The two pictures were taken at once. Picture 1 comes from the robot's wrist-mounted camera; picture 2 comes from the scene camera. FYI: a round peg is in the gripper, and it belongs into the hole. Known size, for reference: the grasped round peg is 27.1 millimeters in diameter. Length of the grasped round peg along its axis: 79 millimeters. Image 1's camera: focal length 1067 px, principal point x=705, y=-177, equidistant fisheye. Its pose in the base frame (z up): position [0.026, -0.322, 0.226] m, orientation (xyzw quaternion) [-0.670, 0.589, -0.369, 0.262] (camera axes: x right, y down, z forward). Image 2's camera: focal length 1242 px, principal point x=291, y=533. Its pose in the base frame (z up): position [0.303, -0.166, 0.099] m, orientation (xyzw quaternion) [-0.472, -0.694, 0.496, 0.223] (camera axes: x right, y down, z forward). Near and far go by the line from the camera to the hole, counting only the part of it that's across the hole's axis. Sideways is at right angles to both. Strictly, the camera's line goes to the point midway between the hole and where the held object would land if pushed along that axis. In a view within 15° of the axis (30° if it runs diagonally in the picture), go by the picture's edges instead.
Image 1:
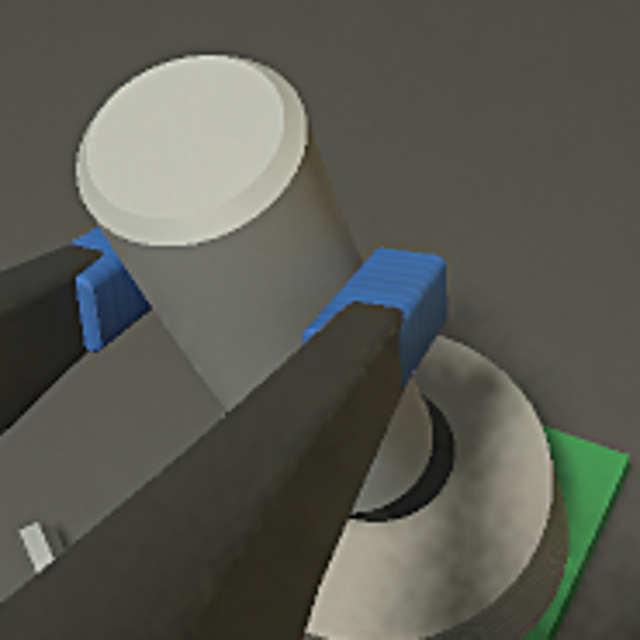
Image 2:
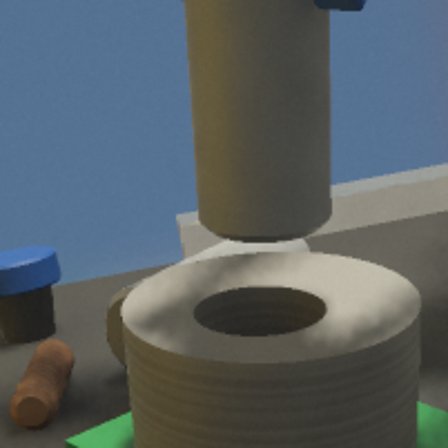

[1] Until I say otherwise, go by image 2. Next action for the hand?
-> Move the round peg 1.8 mm left and 5.2 mm to the near side. Then slide it straight in.
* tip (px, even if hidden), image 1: x=353, y=442
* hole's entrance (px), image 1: x=377, y=451
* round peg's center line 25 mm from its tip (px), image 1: x=310, y=372
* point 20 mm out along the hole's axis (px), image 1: x=349, y=403
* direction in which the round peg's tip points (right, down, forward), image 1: [-0.01, 0.83, 0.55]
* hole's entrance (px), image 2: x=260, y=310
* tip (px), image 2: x=265, y=224
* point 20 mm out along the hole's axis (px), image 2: x=256, y=215
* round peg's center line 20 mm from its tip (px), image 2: x=261, y=124
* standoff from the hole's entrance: 16.3 mm
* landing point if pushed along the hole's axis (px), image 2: x=268, y=300
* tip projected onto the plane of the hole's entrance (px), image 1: x=376, y=478
